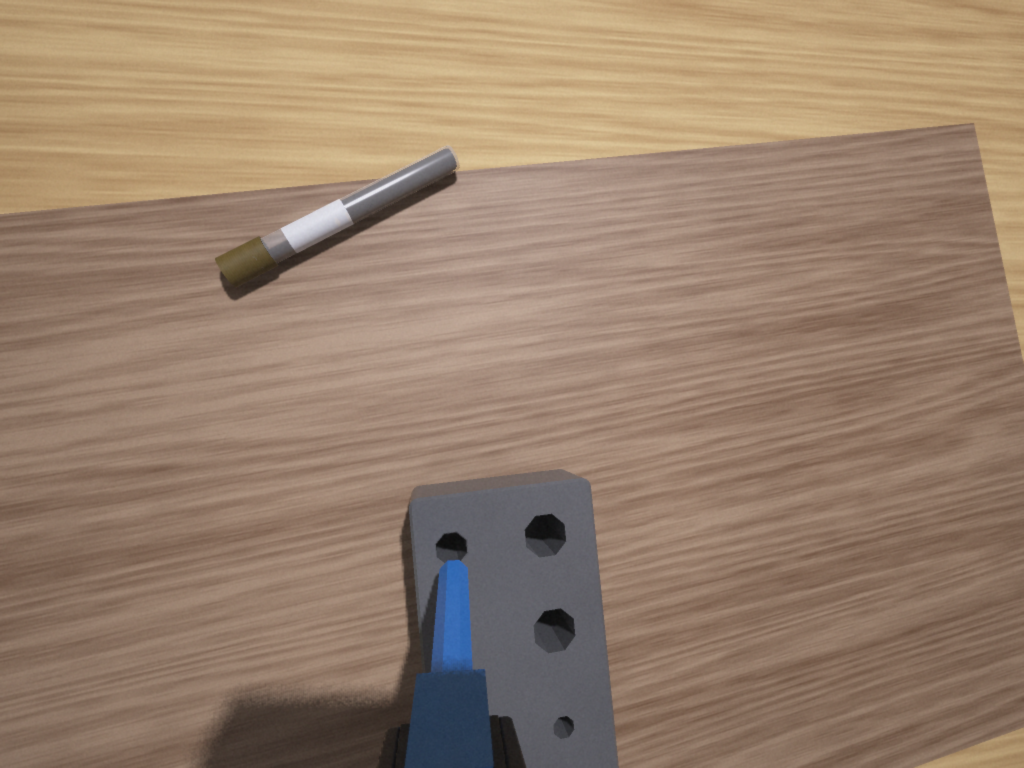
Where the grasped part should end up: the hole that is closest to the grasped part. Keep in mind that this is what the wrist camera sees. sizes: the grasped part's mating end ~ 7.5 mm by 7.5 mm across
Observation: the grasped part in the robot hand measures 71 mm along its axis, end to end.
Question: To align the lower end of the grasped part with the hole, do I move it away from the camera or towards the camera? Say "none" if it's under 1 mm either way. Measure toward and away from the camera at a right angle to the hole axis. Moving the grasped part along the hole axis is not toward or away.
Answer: Towards
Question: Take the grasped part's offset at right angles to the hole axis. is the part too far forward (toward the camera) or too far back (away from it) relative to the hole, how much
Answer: too far back, 4.6 mm
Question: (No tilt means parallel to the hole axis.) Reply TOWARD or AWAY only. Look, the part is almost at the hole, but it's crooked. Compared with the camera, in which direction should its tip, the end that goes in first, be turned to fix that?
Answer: AWAY
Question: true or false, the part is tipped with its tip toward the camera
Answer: true
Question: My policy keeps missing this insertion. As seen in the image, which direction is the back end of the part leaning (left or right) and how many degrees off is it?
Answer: Left, 4.5 degrees
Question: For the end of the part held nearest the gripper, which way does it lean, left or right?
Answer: left
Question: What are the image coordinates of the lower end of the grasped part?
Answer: x=453, y=574
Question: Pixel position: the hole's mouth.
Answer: x=451, y=548
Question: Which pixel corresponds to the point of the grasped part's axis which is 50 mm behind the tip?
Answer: x=451, y=703
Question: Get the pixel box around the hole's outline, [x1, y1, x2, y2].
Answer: [435, 532, 467, 564]
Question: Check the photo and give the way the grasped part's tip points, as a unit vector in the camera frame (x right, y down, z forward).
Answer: [-0.11, -0.06, 0.99]
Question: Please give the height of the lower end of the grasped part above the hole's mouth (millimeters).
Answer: 7.7 mm
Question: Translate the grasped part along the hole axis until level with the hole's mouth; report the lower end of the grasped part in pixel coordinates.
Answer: x=452, y=565
